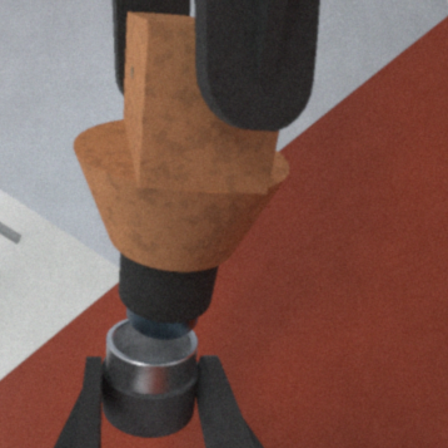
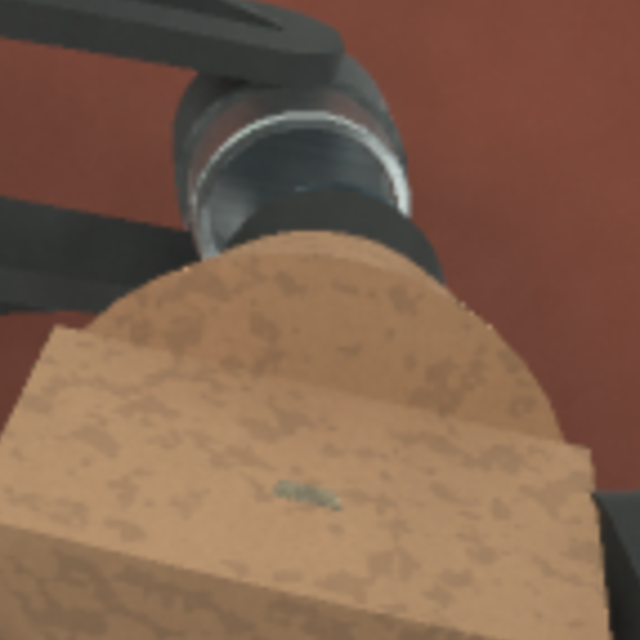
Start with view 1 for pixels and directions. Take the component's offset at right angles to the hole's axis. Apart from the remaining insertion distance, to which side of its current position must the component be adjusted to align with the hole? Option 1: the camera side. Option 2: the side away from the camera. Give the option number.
1
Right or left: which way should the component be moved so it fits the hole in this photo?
left
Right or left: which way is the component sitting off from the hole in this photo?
right
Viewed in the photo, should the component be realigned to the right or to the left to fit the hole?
Left
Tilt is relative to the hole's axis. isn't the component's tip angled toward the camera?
no
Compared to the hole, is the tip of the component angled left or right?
Left.
